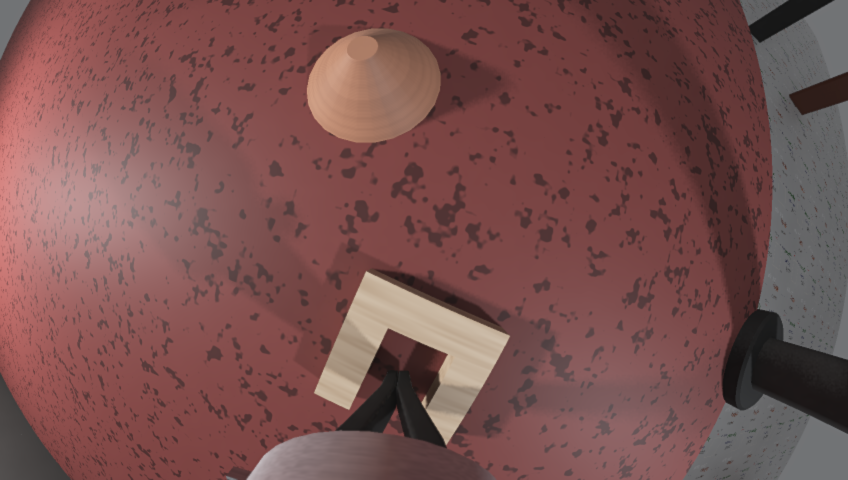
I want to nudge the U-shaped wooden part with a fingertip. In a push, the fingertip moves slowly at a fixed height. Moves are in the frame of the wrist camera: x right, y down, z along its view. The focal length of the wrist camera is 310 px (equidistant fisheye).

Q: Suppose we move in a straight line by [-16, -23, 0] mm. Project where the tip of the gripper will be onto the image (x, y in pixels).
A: [365, 338]

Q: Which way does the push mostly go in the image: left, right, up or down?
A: up

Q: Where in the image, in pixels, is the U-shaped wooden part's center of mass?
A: [412, 355]

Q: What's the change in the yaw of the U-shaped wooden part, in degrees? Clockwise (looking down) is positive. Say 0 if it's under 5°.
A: 15
